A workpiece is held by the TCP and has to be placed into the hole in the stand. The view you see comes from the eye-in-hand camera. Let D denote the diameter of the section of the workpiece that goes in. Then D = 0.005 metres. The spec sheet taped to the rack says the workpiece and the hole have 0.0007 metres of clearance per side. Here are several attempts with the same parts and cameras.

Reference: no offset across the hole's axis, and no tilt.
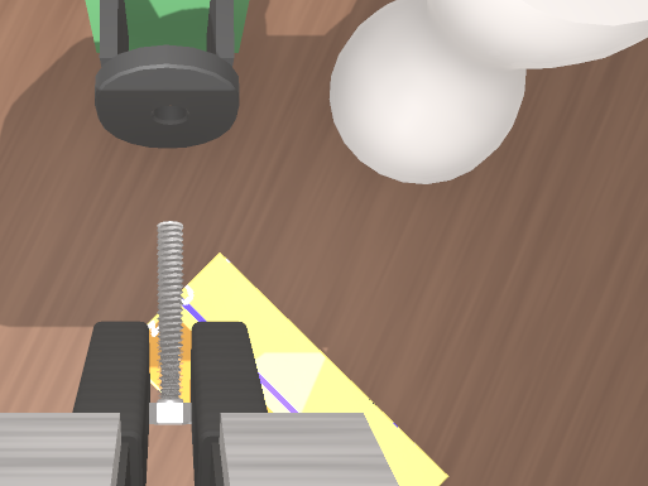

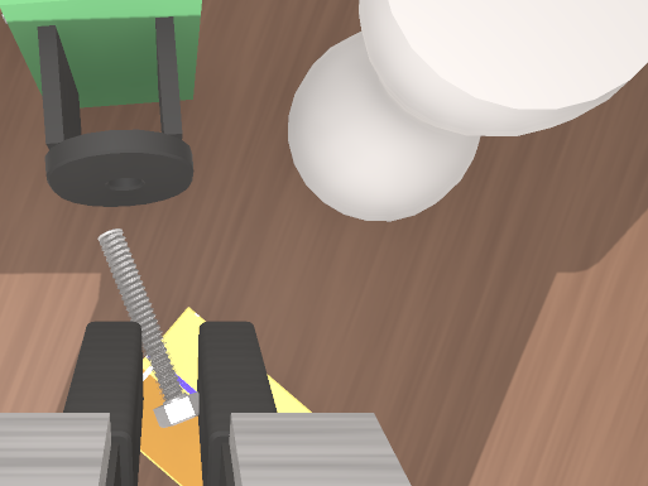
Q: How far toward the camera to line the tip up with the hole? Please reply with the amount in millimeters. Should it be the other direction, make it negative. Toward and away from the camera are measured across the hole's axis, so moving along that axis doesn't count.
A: -1
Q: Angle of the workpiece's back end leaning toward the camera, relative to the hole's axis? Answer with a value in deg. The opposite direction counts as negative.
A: +2
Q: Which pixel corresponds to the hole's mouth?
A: [125, 184]
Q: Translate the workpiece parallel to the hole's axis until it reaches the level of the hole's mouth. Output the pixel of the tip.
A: [106, 184]

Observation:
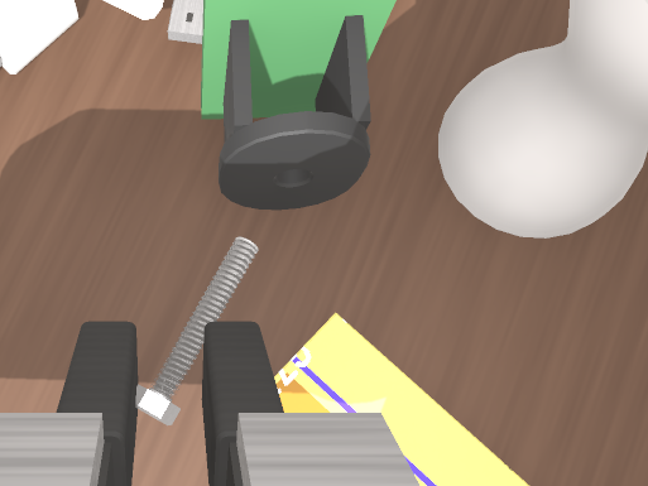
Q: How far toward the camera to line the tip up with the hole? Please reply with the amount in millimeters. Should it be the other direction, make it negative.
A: +1
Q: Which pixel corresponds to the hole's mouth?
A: [293, 178]
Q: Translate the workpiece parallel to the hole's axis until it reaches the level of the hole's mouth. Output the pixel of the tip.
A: [245, 184]

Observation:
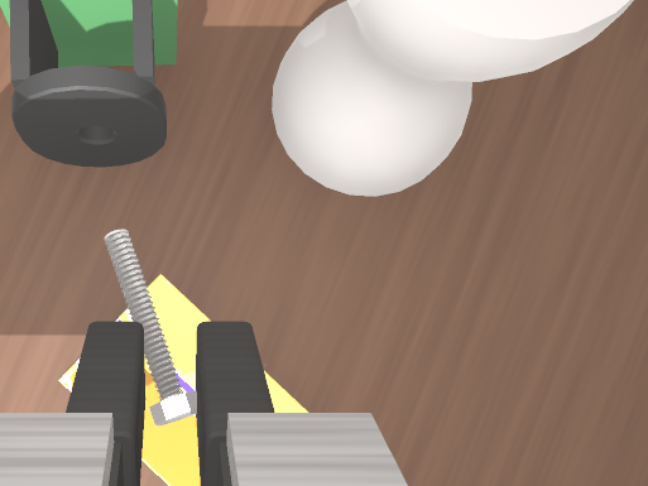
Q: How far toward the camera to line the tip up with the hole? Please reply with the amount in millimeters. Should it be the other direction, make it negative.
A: +7
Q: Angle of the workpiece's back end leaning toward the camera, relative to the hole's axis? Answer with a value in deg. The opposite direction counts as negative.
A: +7
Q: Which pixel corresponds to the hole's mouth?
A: [96, 135]
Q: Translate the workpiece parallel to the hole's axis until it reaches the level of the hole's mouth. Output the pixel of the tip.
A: [113, 151]
